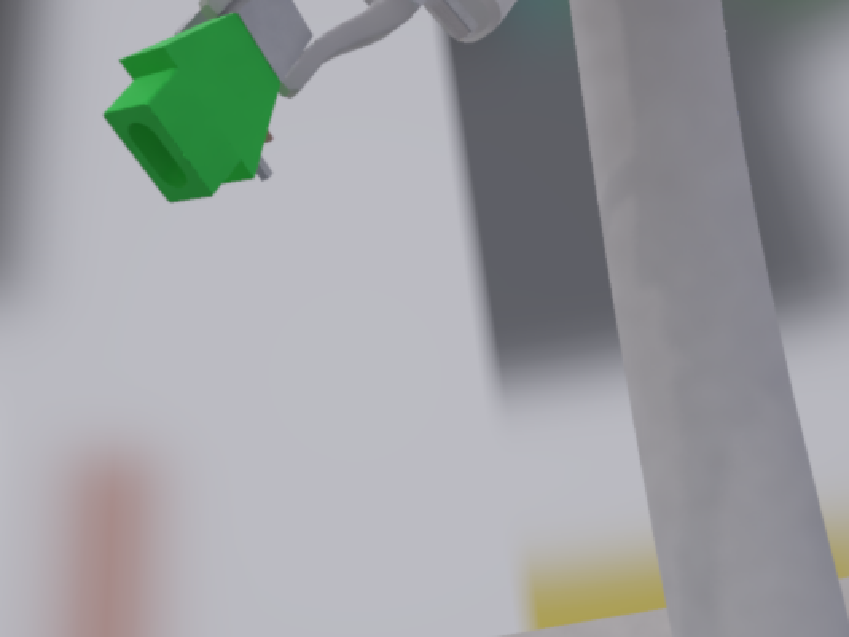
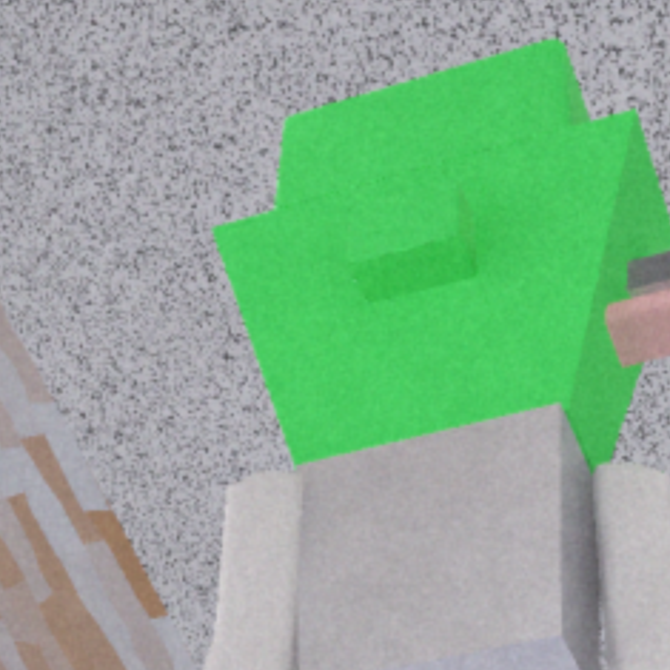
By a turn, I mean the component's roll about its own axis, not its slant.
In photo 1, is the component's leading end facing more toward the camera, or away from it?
Toward
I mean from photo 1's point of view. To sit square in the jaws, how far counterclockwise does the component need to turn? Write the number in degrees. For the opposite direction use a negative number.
18
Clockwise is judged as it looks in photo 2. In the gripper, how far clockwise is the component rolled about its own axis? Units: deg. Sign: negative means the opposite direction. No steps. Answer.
-18
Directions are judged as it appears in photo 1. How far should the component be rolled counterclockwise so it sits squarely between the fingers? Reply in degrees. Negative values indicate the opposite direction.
18
